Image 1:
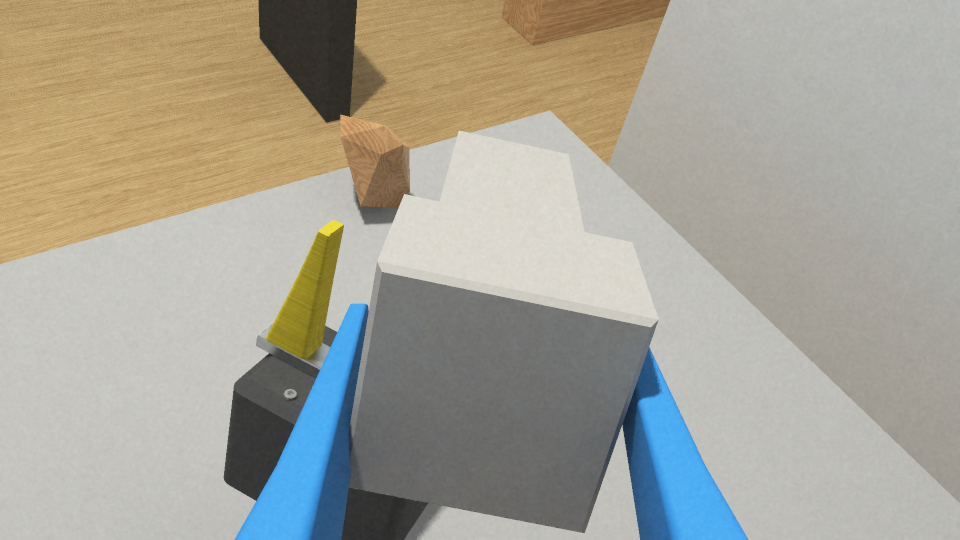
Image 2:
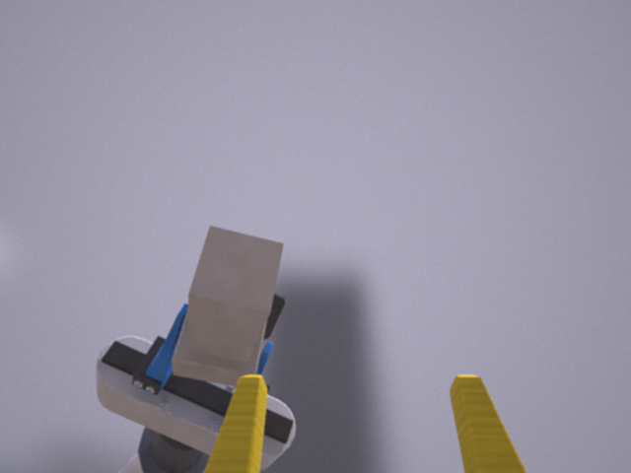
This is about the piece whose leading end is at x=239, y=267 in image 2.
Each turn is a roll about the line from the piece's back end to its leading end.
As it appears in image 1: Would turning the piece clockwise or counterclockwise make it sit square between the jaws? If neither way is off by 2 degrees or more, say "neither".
Counterclockwise
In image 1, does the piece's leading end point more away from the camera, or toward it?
Away
